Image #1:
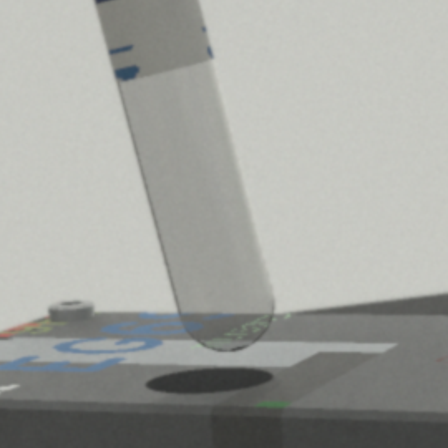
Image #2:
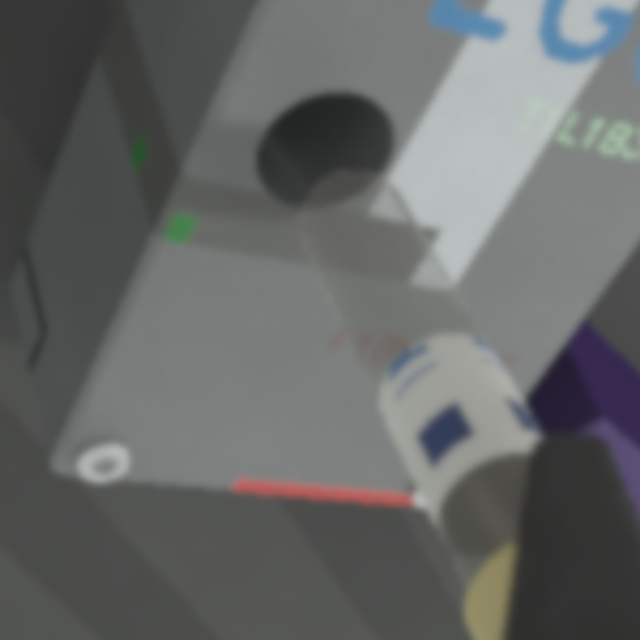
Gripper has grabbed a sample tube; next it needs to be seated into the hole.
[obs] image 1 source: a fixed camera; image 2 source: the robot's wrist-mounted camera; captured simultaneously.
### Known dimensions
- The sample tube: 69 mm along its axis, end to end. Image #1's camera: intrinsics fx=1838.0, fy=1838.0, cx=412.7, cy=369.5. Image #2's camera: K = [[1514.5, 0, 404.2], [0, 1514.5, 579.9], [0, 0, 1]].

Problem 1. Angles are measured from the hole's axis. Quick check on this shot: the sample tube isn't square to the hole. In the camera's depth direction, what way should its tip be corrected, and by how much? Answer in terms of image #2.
Toward the camera, 10°
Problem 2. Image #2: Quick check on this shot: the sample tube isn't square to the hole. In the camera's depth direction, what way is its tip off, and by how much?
Away from the camera, 10°
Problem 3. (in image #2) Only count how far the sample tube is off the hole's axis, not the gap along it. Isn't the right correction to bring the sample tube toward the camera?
Yes
